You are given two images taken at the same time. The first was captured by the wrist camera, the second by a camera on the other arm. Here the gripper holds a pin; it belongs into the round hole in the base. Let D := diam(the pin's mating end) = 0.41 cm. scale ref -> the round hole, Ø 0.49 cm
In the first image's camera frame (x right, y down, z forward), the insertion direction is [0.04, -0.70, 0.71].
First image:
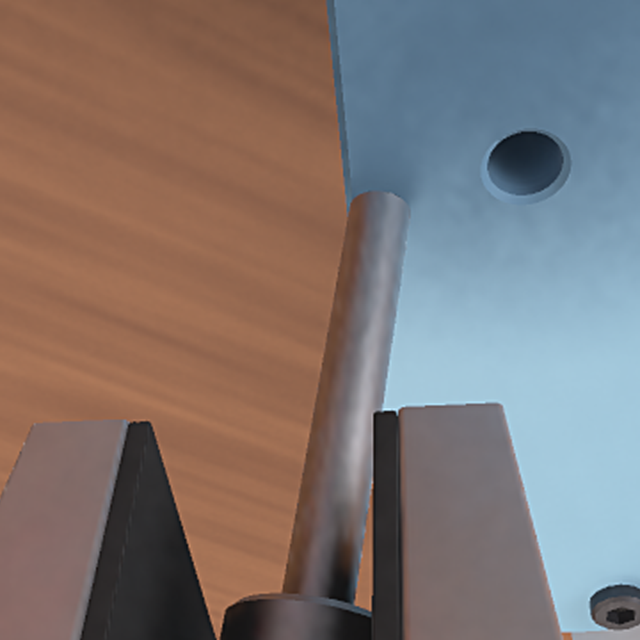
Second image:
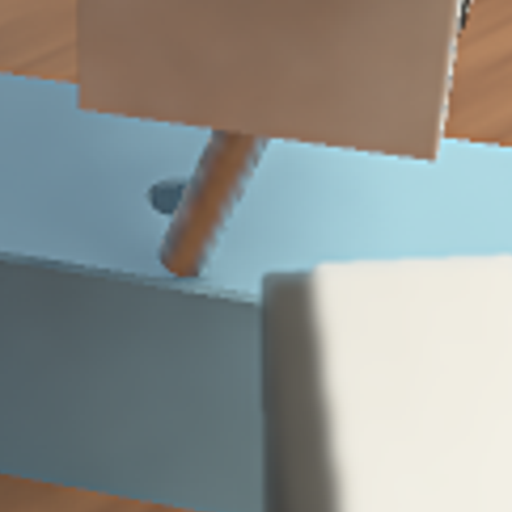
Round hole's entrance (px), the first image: (525, 168)
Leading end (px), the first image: (380, 207)
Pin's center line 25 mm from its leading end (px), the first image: (323, 563)
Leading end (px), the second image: (181, 259)
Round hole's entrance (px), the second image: (182, 197)
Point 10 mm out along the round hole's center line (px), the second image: (189, 93)
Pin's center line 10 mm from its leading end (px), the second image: (222, 174)
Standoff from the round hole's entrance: 0.7 mm
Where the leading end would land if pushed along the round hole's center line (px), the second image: (181, 267)
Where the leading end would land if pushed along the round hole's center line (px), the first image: (380, 201)
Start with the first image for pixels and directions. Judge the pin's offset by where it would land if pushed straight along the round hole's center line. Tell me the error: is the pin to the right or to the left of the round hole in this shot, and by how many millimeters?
To the left, 9.6 millimeters
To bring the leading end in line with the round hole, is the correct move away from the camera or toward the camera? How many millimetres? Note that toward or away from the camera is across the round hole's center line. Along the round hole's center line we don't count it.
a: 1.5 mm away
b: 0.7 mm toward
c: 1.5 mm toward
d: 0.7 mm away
c
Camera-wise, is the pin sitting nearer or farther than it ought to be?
farther
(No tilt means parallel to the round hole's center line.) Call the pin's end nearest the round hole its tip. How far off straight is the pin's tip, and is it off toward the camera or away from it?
17°, toward the camera
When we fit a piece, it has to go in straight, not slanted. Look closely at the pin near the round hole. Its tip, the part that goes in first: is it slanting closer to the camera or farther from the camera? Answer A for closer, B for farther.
A
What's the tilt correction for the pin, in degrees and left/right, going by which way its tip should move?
9° left
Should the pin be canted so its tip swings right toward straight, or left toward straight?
Left
